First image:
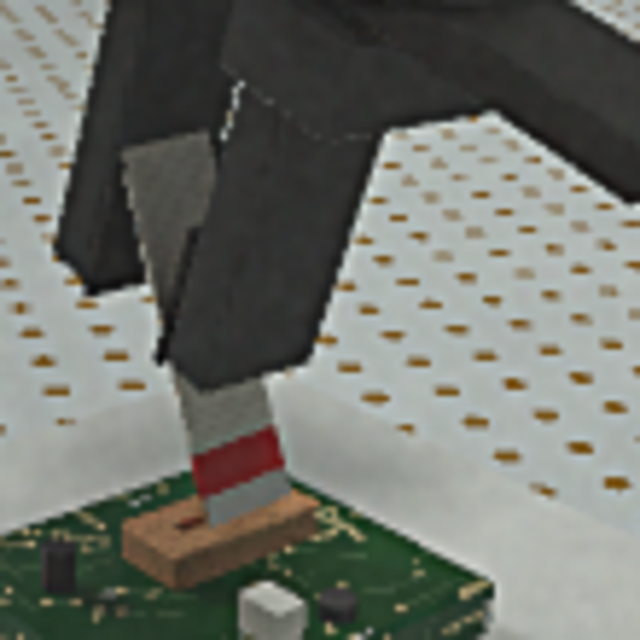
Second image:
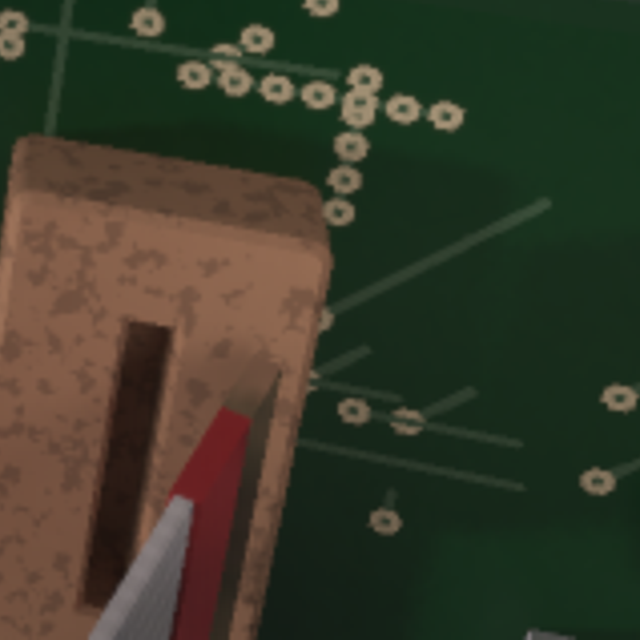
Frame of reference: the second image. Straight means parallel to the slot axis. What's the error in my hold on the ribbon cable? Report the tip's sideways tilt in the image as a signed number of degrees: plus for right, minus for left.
20°

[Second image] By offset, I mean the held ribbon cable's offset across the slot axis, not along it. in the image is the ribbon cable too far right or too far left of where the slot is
too far right
